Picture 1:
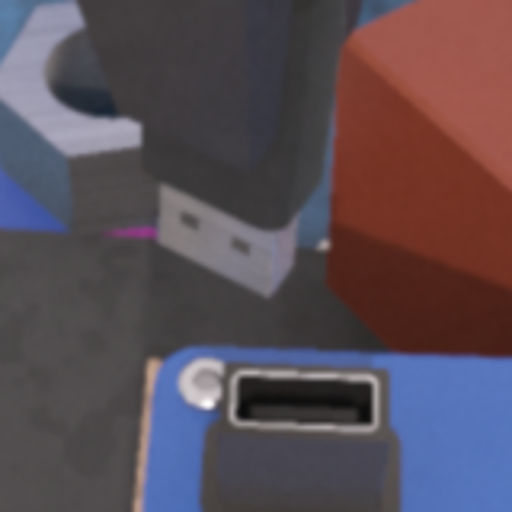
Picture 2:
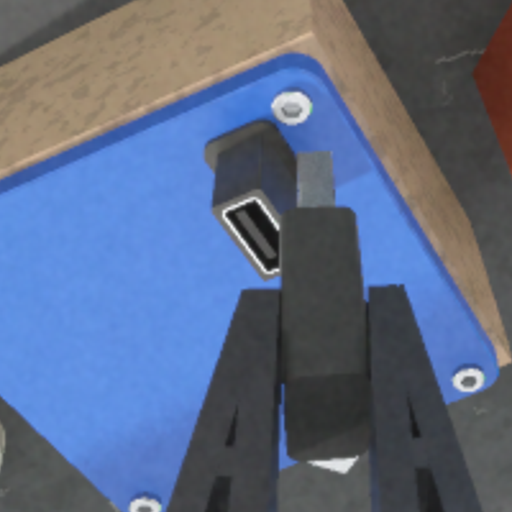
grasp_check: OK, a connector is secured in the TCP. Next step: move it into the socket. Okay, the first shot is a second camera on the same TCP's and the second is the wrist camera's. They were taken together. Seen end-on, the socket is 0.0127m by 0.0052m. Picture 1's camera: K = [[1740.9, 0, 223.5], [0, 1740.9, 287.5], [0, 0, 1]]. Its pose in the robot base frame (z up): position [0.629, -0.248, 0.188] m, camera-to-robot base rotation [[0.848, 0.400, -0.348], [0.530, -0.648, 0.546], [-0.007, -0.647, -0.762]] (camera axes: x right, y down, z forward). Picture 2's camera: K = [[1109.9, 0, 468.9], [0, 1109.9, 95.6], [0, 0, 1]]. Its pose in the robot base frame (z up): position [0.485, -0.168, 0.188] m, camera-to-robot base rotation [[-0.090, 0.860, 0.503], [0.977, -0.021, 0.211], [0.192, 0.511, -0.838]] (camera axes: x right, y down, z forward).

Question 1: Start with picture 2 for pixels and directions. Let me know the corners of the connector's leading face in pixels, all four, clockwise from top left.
(296, 151), (331, 149), (331, 219), (297, 220)
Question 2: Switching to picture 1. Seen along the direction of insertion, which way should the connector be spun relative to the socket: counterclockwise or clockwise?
It should be spun counterclockwise.
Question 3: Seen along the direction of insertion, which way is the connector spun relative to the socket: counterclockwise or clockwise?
It's spun clockwise.
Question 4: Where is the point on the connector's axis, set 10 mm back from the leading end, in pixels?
(230, 186)
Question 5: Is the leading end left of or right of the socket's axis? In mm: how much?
left, 7.5 mm
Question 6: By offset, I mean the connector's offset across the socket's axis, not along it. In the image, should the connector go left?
No
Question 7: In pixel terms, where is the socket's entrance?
(304, 400)
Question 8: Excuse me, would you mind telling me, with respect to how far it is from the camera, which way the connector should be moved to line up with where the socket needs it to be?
Nearer the camera
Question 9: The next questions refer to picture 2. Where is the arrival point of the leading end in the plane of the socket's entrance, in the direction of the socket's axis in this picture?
(314, 163)
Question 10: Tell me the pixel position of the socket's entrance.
(261, 236)
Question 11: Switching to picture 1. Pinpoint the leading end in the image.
(224, 254)
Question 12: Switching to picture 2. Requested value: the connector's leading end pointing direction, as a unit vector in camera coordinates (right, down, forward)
[-0.15, -0.58, 0.80]
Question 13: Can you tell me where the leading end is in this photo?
(314, 186)
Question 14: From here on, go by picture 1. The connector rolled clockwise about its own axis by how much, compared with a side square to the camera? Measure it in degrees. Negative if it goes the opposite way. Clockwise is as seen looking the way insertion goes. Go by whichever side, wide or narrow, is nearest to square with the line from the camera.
27
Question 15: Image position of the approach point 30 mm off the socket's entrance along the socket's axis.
(315, 192)
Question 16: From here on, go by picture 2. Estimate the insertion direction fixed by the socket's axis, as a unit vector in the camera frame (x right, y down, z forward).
[-0.12, -0.54, 0.83]
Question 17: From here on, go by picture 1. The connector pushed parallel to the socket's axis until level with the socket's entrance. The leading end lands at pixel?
(225, 287)
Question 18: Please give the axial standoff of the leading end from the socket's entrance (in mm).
5.1 mm
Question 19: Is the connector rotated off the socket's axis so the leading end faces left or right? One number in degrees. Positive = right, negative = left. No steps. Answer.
-3
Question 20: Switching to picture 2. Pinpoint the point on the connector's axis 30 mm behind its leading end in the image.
(324, 361)
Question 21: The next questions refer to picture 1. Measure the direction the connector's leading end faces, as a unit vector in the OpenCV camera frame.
[-0.05, 0.59, 0.81]
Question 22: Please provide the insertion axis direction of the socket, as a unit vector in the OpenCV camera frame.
[0.01, 0.59, 0.81]
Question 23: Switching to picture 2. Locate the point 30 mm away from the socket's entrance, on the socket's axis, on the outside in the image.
(253, 399)
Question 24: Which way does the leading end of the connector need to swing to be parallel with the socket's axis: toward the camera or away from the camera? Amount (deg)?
away, 3°
